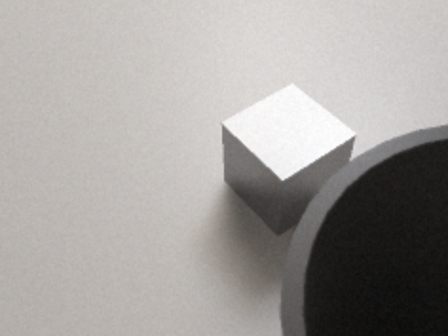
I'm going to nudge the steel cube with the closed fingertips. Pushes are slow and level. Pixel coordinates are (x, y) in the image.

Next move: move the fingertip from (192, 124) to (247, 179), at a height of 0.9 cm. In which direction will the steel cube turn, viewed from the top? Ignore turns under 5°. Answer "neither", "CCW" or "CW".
CCW
